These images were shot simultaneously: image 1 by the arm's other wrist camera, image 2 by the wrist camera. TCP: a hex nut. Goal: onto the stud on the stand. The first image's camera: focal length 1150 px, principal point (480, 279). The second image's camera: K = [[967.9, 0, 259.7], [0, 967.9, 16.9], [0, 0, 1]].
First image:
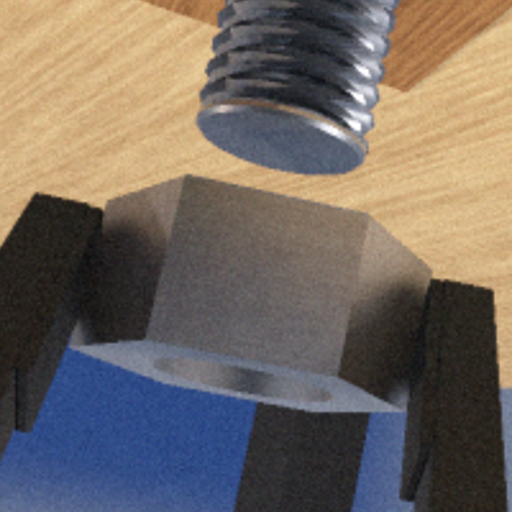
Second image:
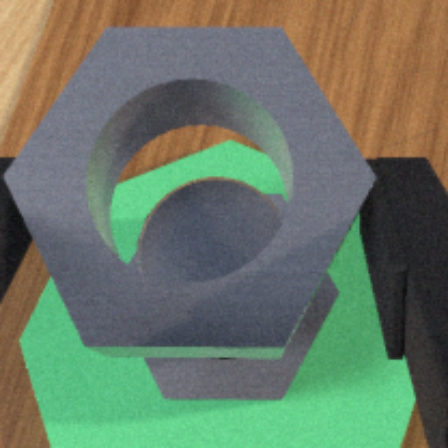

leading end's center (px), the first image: (274, 234)
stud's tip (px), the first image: (280, 145)
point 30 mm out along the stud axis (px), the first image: (231, 362)
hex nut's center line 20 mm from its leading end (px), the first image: (242, 377)
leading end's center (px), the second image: (199, 211)
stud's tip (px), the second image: (214, 252)
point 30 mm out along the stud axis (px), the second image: (203, 212)
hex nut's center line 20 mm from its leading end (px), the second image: (189, 177)
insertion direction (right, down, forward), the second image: [0.00, 0.38, 0.92]
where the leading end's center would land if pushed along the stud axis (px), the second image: (203, 225)
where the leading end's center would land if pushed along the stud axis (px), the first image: (291, 157)
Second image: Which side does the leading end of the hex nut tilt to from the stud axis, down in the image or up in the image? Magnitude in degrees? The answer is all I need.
0 deg
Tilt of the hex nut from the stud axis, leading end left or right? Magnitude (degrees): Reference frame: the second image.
0 deg
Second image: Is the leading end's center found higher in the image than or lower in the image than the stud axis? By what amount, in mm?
higher, 3.9 mm
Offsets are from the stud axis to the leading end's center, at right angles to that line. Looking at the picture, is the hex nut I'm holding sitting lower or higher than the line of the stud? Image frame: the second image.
higher
